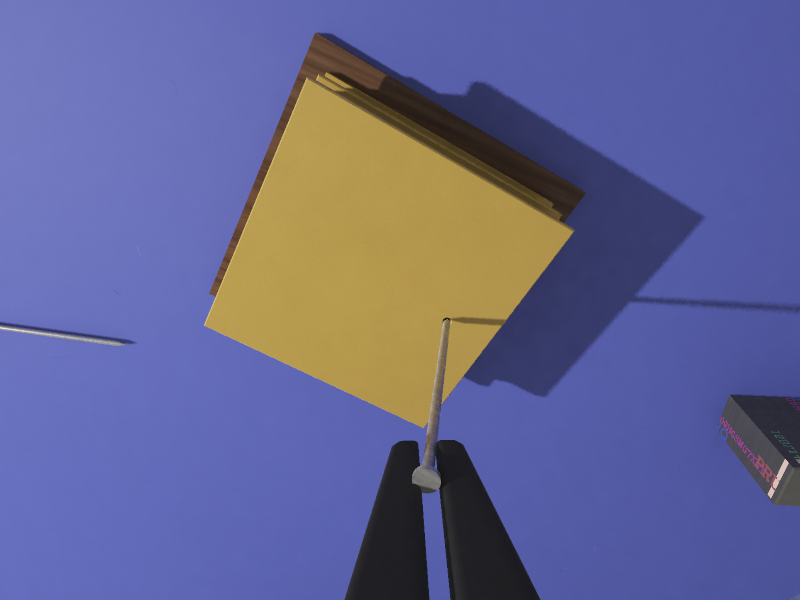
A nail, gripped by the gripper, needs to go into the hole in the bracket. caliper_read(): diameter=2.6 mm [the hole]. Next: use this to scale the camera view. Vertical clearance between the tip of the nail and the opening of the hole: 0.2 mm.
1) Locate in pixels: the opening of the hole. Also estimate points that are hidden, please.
[447, 321]
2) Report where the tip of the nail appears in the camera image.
[447, 319]
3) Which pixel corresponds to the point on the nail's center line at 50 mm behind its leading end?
[437, 396]
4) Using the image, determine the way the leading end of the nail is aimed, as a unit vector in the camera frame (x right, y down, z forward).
[0.15, -0.30, 0.94]
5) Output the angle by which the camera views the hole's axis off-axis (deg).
30°
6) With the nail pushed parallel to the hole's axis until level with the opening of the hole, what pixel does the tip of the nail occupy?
[447, 319]
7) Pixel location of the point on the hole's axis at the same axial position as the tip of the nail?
[447, 321]
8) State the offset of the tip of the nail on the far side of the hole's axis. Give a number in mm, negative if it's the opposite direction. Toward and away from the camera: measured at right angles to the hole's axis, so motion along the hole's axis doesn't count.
-0.9
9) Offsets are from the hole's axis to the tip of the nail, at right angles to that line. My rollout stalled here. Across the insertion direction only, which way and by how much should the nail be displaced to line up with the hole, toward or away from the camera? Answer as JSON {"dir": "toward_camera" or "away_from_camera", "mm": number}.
{"dir": "away_from_camera", "mm": 0.9}
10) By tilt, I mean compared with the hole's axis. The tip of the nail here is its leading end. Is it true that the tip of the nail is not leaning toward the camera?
Yes
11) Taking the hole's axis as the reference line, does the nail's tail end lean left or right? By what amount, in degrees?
Left, 4°
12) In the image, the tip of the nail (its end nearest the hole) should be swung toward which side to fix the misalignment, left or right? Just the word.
left
